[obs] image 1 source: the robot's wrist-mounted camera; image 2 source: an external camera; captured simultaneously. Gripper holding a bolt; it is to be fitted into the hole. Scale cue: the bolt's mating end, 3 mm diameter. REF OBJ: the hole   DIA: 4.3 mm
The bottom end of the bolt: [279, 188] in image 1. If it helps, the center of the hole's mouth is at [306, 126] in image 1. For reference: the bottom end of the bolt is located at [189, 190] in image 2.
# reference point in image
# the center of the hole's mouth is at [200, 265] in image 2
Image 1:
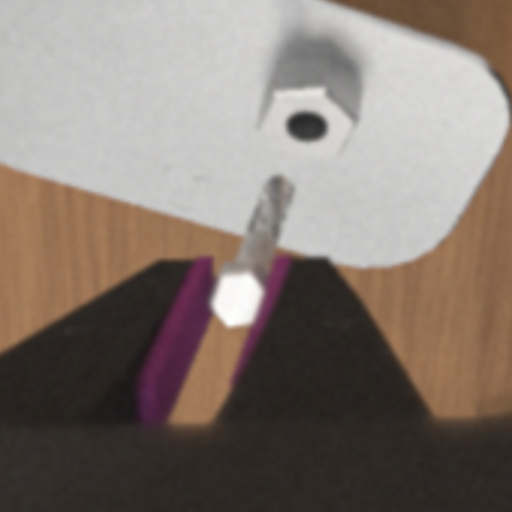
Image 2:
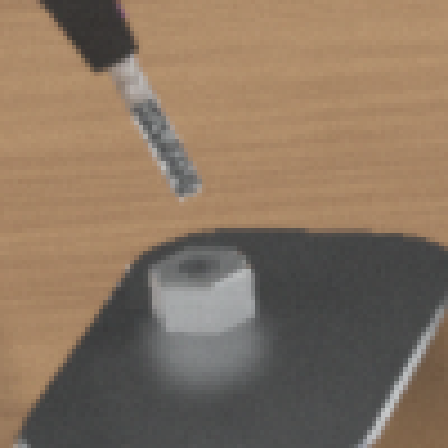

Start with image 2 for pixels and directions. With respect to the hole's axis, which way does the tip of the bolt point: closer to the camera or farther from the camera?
Farther
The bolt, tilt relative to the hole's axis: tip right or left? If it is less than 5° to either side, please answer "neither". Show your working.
Tip at [189, 190]
10 mm back along its center line: [144, 106]
If it were straight, that would be at [180, 95]
The difference has a component of 37.2 px left
At about 10.45 px/mm, that's 37.2 / 10.45 = 3.6 mm
Its tail end leans asin(3.6 / 10) = 21° that way, so its tip points right
Answer: Right
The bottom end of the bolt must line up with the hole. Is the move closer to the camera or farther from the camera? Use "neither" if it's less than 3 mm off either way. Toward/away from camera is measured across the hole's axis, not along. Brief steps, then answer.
Image 2: tip at [189, 190], hole at [200, 265]
Image 1: tip at [279, 188], hole at [306, 126]
Let g be the gap along the axis, d the offset away from image 2's camera, and s the offset to the right in image 2
s ≈ -0.3 mm
In image 2 it looks 7.4 mm out along the axis: 0.91 g + 0.41 d = 7.4
In image 1 it looks -1.5 mm across the axis (right is positive): 1.0 d + 0.09 s = -1.5
Solving: g = 8.8 mm, d = -1.5 mm
Answer: neither
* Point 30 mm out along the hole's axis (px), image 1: [261, 381]
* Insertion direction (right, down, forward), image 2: [0.03, 0.90, 0.43]
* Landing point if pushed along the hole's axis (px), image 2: [197, 272]
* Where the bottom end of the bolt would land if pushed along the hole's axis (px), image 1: [291, 123]
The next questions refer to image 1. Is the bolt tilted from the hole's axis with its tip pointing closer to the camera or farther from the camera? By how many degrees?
Farther, 21°
